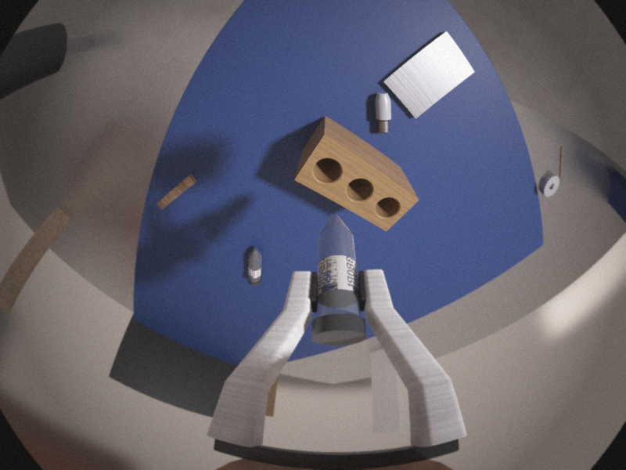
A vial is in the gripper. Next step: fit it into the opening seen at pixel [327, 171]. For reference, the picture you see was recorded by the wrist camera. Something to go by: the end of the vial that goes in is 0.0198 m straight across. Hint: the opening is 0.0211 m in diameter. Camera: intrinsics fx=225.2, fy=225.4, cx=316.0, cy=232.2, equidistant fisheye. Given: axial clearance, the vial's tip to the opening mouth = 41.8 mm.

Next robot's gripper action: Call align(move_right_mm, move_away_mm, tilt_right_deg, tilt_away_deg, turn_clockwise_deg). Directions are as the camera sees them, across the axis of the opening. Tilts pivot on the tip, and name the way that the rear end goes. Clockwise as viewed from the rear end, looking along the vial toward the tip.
align(-5.2, -11.3, -1, -4, 0)
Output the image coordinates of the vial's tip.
(335, 217)
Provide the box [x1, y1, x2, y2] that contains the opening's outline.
[313, 158, 341, 183]
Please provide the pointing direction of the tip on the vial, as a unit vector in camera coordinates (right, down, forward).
[0.03, -0.73, 0.69]
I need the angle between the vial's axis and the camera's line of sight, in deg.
43 degrees
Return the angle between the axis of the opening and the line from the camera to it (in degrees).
27 degrees
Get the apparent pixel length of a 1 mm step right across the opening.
1.3
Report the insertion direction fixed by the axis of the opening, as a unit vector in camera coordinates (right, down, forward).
[0.05, -0.67, 0.74]
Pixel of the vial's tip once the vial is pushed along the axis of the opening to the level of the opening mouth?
(334, 184)
